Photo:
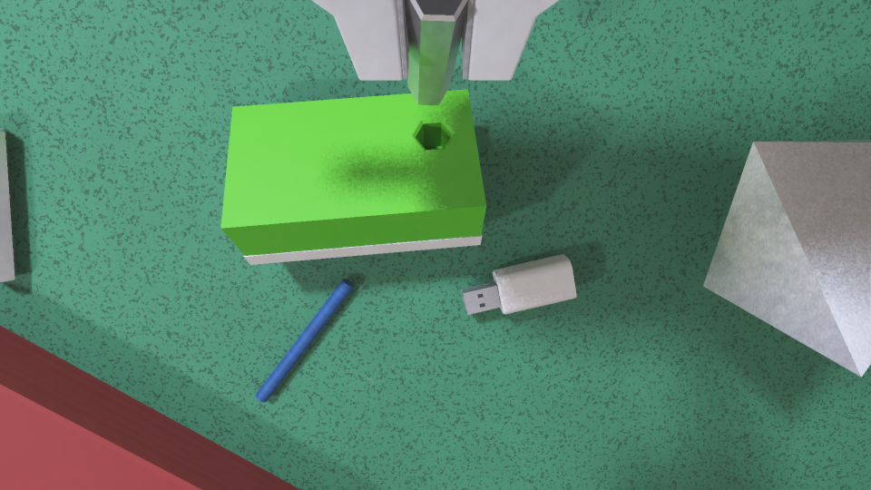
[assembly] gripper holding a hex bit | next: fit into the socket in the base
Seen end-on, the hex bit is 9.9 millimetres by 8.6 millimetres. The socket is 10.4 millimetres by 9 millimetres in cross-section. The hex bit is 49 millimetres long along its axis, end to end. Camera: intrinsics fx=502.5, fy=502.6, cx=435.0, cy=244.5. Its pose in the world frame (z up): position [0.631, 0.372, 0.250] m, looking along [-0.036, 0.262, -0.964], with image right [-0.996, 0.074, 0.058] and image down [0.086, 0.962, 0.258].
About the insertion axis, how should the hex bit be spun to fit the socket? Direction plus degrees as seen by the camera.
CCW 5°

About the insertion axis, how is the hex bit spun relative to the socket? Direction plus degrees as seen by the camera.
CW 5°

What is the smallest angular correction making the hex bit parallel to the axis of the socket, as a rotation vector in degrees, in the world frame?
[26, 0, 0]

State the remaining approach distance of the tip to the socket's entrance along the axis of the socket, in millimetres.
21 mm

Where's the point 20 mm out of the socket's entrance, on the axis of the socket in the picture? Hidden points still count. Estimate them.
(433, 83)

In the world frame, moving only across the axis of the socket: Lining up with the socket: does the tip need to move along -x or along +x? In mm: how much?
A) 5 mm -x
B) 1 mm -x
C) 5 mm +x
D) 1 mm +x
B

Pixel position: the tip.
(428, 87)

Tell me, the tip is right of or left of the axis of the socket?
Left

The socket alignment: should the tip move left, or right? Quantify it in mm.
Right, 1 mm

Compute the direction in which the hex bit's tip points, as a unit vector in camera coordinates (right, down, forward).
[-0.04, -0.02, 1.00]

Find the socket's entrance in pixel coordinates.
(433, 134)

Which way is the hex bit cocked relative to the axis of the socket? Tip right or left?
Left

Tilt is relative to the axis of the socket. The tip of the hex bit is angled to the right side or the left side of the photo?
It is angled to the left side.

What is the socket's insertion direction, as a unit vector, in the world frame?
[0.00, 0.64, -0.77]

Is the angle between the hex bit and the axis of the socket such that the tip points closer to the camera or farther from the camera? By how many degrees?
Farther, 26°

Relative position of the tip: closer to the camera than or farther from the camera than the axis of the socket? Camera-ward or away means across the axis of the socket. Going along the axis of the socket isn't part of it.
Closer

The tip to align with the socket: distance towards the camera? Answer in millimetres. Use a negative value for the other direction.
-2

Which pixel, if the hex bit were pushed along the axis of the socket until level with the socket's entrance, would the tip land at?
(429, 141)

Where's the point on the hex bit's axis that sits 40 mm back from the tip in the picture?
(436, 15)

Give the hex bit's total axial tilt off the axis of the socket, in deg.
26°
